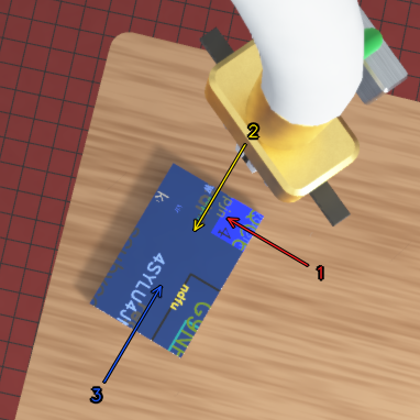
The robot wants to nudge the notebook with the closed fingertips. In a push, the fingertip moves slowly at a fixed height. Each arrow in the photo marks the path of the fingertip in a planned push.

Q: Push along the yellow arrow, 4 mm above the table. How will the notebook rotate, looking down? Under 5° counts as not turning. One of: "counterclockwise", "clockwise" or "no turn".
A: no turn
